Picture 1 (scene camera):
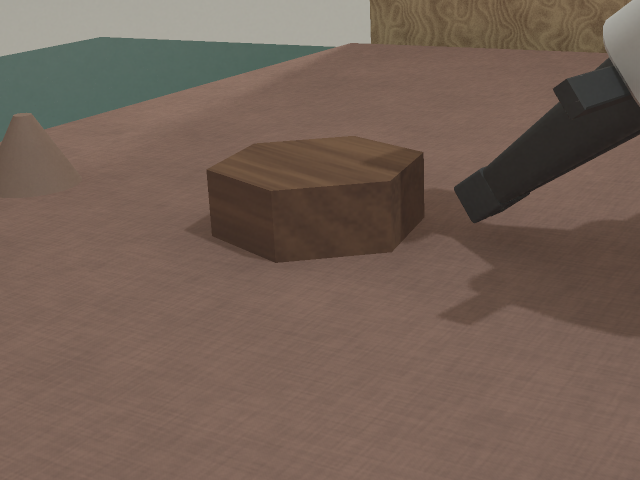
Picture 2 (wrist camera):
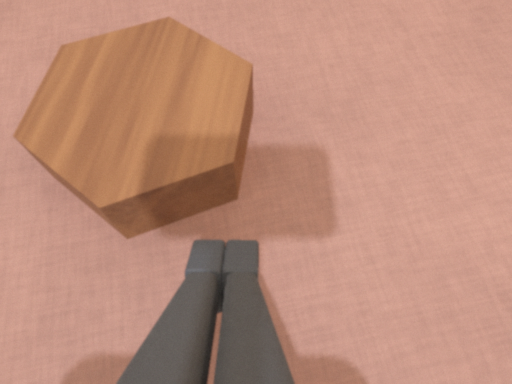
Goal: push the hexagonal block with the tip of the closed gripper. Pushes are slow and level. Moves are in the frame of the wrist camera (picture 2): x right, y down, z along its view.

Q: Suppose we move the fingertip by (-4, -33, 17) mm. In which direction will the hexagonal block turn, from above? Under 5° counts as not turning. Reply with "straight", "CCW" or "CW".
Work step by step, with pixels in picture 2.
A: The push goes from (226, 259) to (218, 159).
In picture 2, it goes mostly up.
The center of mass is at (149, 122).
The push's line passes right of the center of mass.
Pushing up, right of the center of mass, turns it counterclockwise.
Answer: CCW

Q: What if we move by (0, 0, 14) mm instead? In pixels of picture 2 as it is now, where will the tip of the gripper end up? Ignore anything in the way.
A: (229, 252)

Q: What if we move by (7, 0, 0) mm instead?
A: (247, 259)

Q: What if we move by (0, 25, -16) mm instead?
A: (222, 364)
